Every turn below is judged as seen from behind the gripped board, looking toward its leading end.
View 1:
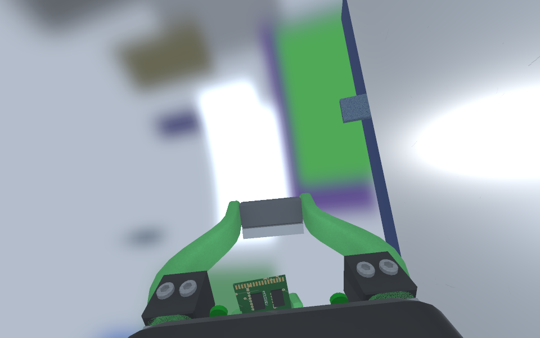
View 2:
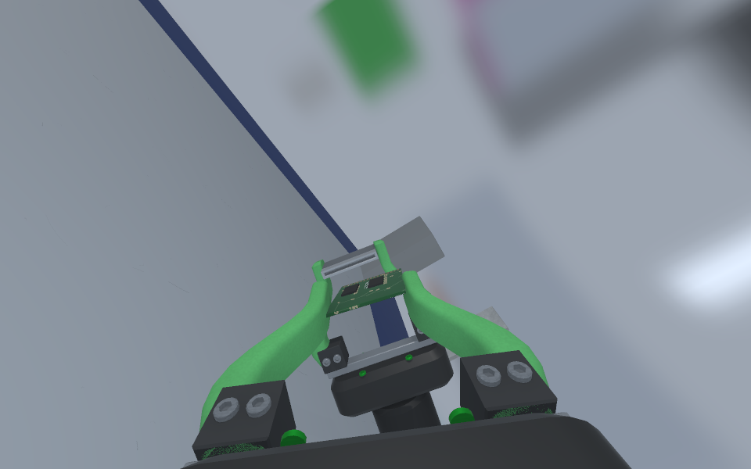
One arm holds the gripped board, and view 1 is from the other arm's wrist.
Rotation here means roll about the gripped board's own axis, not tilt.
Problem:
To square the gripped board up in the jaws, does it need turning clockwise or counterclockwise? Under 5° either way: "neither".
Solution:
Clockwise
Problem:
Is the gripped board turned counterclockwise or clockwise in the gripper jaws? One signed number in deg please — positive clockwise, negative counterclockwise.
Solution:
-12.2
